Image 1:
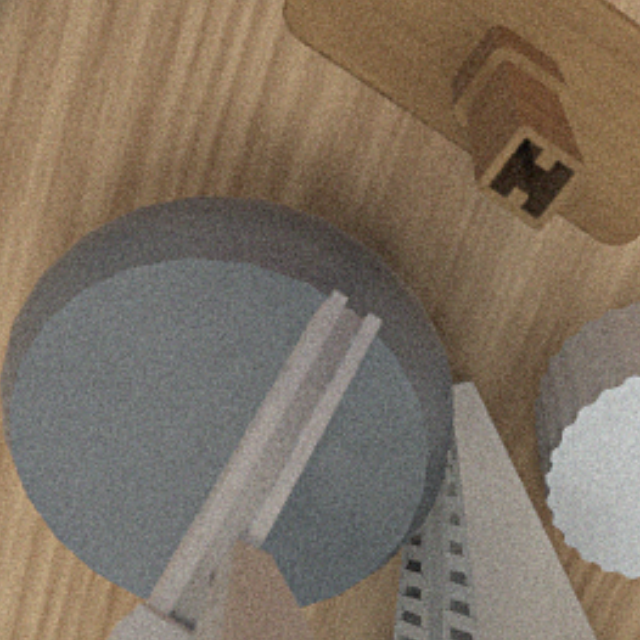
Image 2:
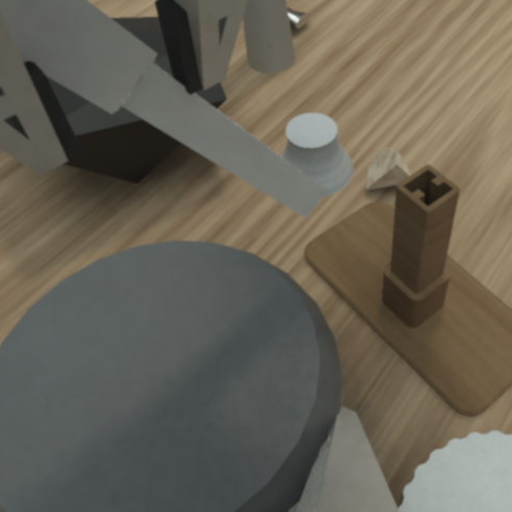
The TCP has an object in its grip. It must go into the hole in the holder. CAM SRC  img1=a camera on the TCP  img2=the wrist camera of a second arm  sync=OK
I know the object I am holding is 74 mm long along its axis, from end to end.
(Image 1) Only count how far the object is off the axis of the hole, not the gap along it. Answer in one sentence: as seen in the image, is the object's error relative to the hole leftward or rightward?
Its error is leftward.
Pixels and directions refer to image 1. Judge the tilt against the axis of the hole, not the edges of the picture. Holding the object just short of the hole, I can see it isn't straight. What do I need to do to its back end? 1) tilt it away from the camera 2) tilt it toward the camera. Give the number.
2
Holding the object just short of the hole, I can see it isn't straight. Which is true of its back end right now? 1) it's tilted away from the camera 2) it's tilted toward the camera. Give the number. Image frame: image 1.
1
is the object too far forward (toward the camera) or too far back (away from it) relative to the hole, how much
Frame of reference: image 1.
too far back, 16 mm
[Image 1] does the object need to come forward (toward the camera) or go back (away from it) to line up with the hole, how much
forward, 16 mm
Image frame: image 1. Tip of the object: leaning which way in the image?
Right
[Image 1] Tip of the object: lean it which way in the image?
Left
